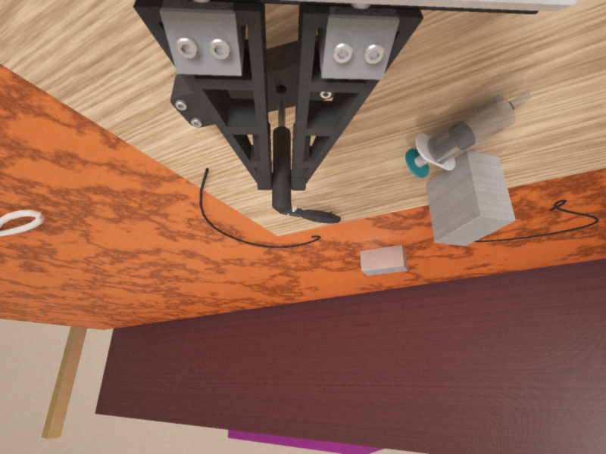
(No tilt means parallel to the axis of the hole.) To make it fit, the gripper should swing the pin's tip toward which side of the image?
Right
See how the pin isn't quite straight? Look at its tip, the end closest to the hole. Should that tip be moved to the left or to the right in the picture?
Right
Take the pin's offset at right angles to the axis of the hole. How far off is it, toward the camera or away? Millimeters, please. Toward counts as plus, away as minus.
-5 mm
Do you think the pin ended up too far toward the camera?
No
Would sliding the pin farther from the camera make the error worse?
Yes
